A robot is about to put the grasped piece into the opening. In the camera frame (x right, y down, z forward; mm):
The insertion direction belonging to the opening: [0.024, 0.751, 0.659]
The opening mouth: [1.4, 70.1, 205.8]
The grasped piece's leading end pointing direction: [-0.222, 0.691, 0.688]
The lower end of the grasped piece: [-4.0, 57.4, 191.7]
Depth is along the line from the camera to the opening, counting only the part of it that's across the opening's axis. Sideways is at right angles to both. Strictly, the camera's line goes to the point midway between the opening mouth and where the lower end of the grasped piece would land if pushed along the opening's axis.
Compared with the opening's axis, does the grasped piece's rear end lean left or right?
right
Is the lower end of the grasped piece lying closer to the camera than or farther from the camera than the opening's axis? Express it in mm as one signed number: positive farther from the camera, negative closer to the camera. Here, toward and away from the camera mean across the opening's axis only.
-1.9
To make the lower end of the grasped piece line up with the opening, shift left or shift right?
right
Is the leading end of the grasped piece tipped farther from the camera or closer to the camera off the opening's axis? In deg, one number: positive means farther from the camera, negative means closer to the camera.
4
